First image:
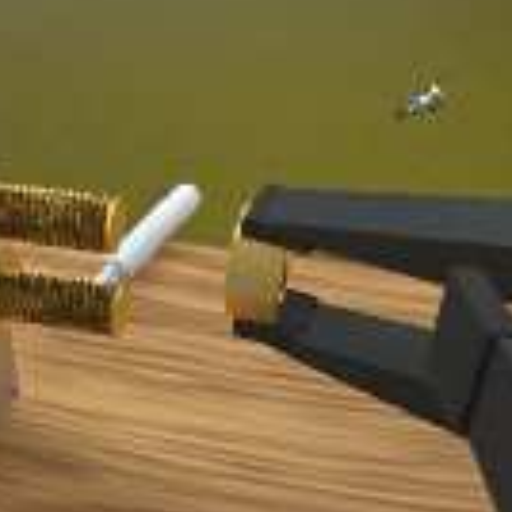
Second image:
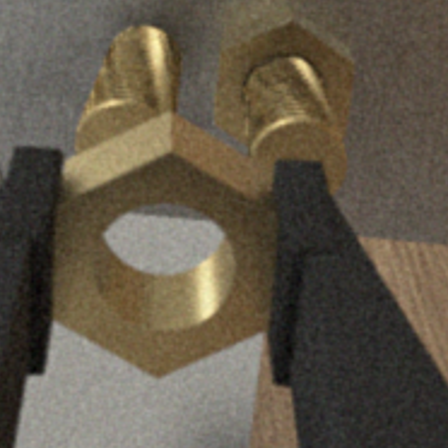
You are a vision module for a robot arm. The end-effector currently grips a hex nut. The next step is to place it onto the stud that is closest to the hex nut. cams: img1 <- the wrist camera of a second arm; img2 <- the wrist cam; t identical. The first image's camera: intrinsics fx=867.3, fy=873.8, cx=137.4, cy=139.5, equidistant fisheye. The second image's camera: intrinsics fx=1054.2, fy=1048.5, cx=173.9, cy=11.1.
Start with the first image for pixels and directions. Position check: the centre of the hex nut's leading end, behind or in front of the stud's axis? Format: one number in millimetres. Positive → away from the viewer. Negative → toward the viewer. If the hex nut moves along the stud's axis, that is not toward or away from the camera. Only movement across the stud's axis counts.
7
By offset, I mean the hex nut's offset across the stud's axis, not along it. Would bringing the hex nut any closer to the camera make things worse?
No
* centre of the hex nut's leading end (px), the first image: [235, 260]
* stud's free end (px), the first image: [117, 226]
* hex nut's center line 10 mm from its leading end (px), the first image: [272, 267]
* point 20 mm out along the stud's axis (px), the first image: [190, 235]
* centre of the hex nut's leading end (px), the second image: [164, 217]
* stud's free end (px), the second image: [122, 147]
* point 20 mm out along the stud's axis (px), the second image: [110, 197]
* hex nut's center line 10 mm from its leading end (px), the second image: [164, 253]
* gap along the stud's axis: 31 mm
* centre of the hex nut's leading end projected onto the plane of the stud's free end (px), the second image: [174, 134]
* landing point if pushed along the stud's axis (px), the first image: [121, 246]
